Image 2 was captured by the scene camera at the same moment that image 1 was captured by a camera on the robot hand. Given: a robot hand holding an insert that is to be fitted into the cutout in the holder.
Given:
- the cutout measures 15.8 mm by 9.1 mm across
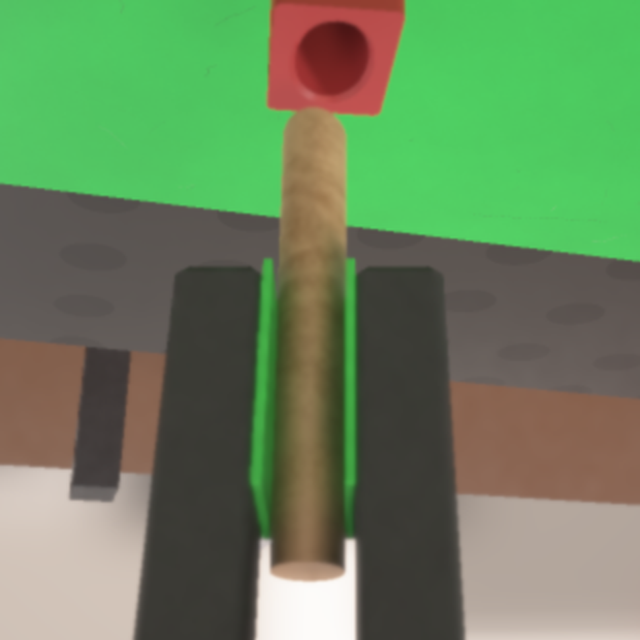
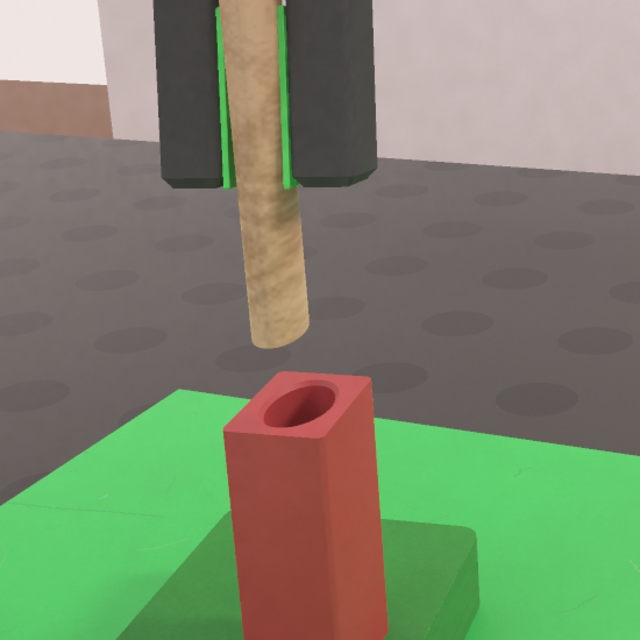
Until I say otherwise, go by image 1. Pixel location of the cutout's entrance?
(331, 64)
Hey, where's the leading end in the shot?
(314, 140)
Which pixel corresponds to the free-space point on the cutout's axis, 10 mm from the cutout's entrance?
(331, 134)
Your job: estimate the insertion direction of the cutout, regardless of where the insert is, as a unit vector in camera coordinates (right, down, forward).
[0.00, -0.91, 0.41]
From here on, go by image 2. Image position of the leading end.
(280, 330)
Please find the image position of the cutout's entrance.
(299, 402)
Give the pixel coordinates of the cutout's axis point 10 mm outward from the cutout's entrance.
(294, 337)
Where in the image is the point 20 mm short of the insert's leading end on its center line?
(268, 194)
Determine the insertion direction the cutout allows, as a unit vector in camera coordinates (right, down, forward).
[0.05, 0.96, 0.28]
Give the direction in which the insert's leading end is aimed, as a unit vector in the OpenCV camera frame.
[0.05, 0.96, 0.28]
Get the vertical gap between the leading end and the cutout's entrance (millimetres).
11.0
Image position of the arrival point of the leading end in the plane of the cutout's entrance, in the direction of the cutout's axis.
(287, 401)
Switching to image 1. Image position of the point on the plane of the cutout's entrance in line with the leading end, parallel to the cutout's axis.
(315, 63)
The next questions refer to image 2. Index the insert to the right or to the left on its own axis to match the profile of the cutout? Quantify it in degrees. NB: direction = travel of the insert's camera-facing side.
7° left
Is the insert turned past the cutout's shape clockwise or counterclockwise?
counterclockwise
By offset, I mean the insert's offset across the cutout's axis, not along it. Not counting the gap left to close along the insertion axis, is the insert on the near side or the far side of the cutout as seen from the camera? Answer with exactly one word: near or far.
far
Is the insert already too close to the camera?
No
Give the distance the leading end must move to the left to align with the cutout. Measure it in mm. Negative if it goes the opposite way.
-1.8
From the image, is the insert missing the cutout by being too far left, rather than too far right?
Yes
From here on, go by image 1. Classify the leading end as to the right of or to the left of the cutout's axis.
left
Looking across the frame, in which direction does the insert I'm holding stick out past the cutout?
To the left.
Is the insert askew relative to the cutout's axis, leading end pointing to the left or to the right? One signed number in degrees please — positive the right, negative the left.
0
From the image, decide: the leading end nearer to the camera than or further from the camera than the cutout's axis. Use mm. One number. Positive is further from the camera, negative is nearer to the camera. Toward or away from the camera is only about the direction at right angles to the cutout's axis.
-0.2
